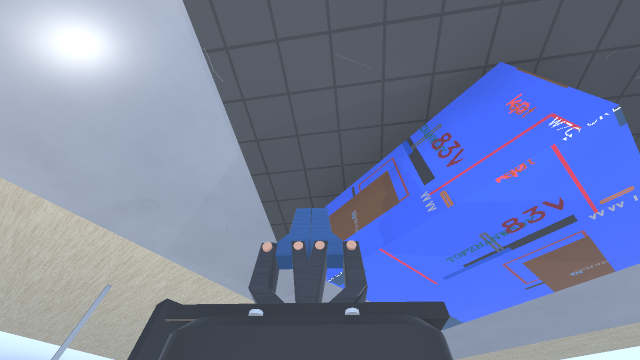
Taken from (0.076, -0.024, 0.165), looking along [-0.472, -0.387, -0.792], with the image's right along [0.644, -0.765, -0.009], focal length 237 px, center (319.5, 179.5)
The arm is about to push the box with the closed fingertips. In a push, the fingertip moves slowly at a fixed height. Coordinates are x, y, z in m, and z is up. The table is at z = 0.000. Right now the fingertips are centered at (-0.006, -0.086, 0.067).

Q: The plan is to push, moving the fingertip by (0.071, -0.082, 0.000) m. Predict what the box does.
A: It slides, and turns clockwise by about 25° (seen from above).
